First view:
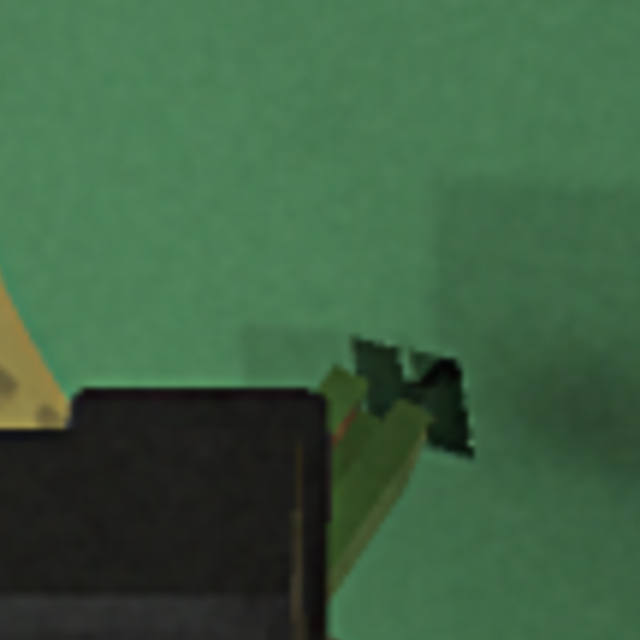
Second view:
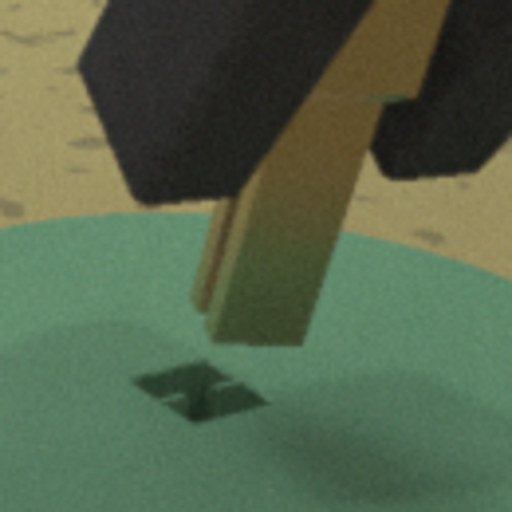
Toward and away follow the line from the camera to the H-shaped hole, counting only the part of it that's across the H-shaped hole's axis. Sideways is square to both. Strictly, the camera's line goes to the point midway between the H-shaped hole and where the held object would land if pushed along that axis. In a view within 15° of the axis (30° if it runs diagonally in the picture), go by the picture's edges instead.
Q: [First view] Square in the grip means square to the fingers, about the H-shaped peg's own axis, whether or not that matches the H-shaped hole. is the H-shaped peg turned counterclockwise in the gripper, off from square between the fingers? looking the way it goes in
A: no

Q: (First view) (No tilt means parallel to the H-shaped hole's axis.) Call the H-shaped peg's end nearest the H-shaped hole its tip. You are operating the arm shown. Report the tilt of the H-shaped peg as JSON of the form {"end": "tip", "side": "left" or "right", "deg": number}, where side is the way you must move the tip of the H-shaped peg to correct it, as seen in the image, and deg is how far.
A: {"end": "tip", "side": "right", "deg": 5}

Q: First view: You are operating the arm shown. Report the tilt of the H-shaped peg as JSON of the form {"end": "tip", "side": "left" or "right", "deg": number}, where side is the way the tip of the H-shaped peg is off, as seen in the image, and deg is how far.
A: {"end": "tip", "side": "left", "deg": 5}

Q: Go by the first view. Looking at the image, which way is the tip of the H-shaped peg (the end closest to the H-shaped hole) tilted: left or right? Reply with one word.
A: left

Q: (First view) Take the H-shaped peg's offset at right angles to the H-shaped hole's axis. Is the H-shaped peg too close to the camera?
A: Yes.

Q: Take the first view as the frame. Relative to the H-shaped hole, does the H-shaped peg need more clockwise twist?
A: No.

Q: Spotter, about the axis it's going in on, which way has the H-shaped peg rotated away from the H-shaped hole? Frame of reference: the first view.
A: Clockwise
